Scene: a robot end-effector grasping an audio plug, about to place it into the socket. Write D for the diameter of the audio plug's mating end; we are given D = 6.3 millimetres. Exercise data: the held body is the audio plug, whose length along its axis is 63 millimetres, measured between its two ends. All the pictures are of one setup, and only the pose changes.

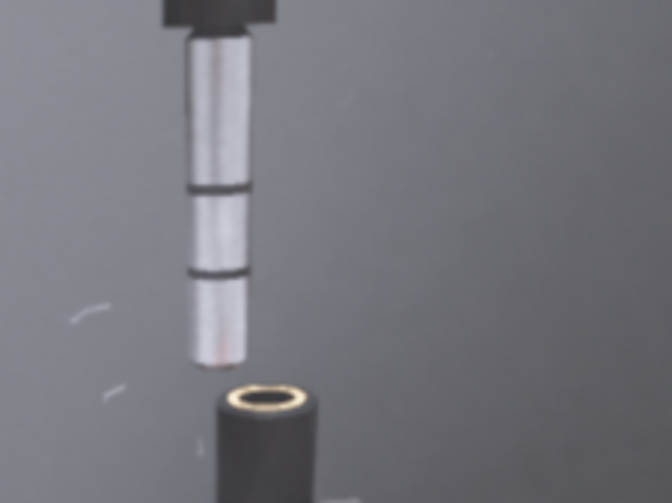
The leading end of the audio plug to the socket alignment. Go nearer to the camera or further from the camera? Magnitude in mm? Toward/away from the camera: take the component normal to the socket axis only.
further, 8.0 mm
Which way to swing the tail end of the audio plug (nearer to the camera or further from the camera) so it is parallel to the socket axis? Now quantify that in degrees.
0°
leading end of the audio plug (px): (219, 365)
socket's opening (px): (266, 397)

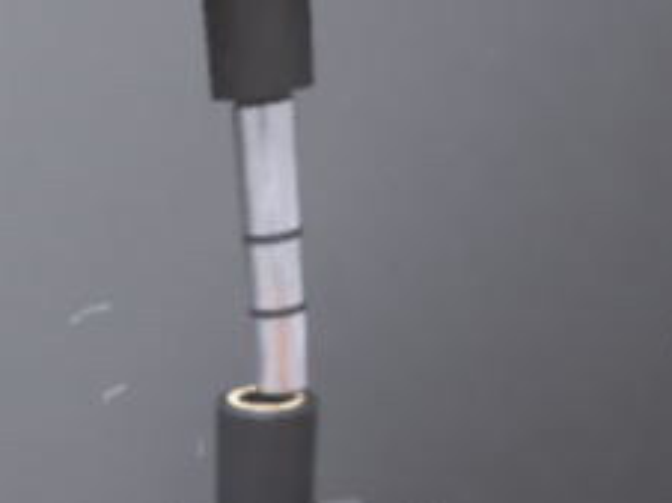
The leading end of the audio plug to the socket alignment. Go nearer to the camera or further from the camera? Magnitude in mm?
nearer, 1.1 mm
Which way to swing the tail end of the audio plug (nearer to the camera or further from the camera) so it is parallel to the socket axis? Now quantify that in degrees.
further, 2°
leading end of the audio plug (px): (283, 391)
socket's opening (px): (266, 397)

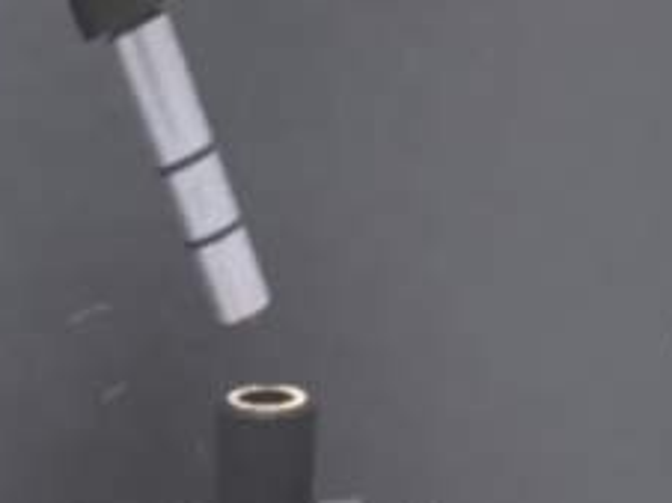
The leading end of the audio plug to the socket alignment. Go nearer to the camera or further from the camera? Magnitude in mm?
further, 0.9 mm
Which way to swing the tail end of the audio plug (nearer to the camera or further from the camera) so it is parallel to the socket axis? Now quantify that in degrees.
further, 3°
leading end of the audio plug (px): (245, 318)
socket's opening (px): (266, 397)

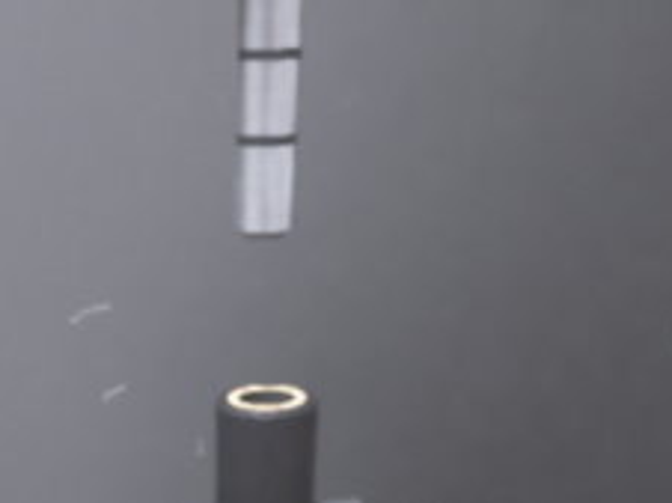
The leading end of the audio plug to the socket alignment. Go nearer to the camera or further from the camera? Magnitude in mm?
nearer, 4.4 mm
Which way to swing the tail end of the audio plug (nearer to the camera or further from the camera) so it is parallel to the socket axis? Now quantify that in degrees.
further, 1°
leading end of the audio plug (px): (263, 236)
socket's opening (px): (266, 397)

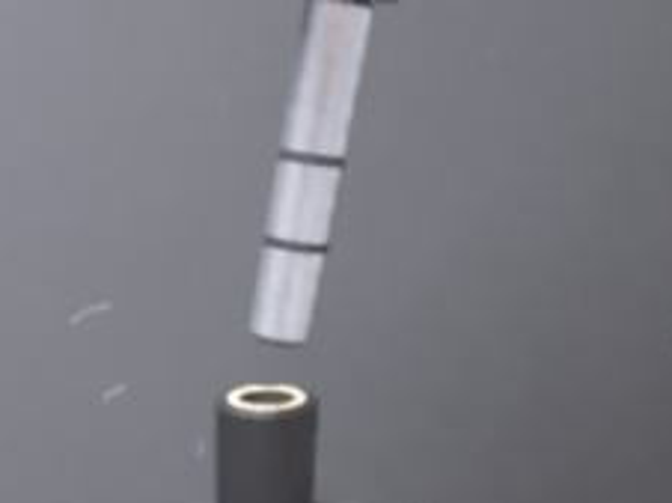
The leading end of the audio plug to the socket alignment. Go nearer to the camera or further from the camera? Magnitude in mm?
further, 9.0 mm
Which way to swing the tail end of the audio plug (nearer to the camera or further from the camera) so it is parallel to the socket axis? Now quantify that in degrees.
nearer, 4°
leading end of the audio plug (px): (278, 343)
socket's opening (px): (266, 397)

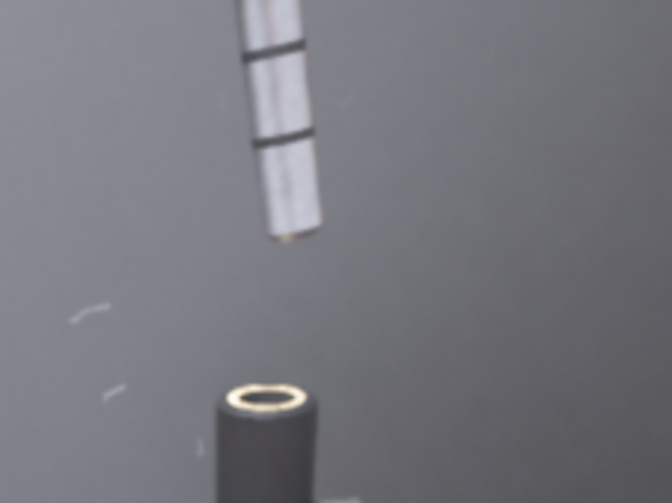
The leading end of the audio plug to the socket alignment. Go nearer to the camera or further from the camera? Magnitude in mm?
nearer, 0.8 mm
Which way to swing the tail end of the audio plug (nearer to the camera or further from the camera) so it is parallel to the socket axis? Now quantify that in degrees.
nearer, 1°
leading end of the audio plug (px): (294, 237)
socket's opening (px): (266, 397)

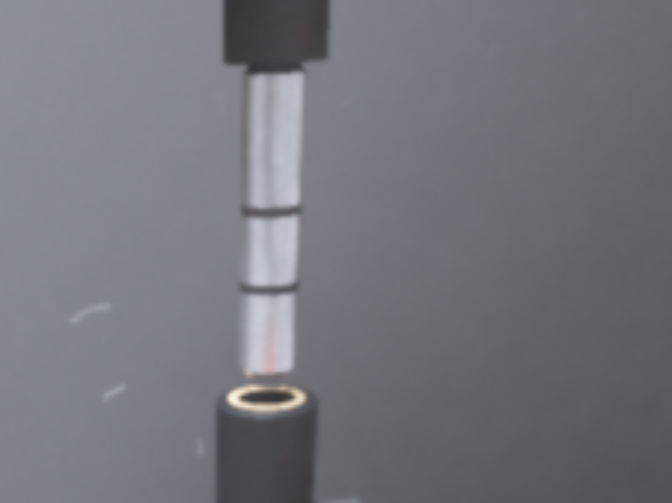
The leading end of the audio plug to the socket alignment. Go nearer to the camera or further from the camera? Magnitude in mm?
0.0 mm
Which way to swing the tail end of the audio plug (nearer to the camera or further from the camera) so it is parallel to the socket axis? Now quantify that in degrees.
0°
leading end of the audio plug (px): (267, 373)
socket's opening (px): (266, 397)

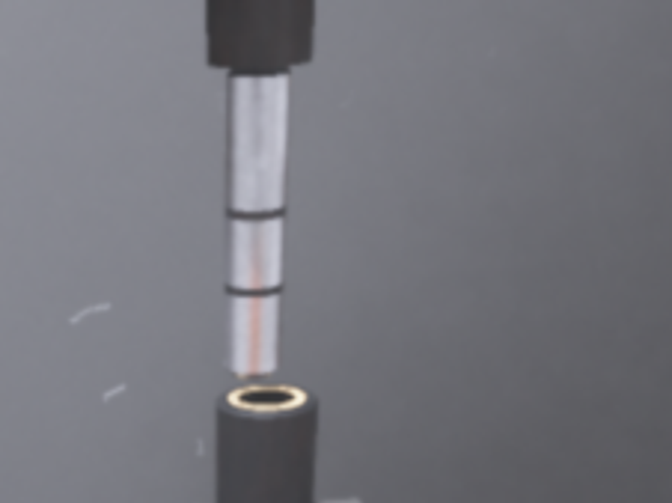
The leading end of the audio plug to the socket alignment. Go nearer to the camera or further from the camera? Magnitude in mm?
nearer, 0.1 mm
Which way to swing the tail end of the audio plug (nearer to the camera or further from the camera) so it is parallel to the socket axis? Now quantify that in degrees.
further, 4°
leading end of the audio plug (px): (251, 372)
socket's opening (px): (266, 397)
